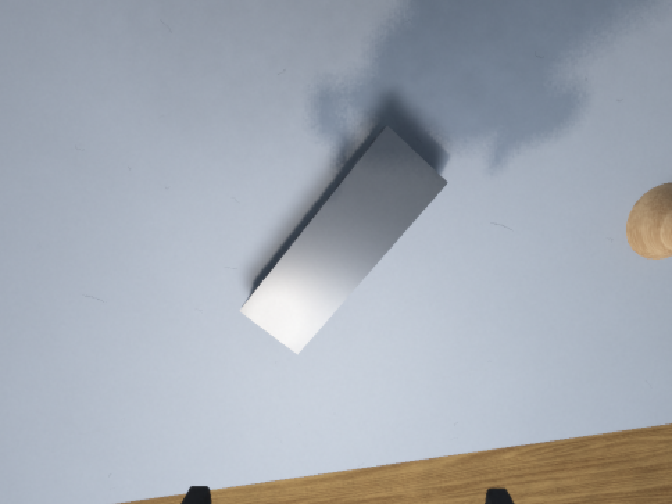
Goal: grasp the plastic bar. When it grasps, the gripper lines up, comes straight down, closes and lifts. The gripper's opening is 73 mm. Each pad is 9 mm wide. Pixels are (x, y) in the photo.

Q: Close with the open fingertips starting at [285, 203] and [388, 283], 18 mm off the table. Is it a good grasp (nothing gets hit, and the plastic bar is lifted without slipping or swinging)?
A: Yes
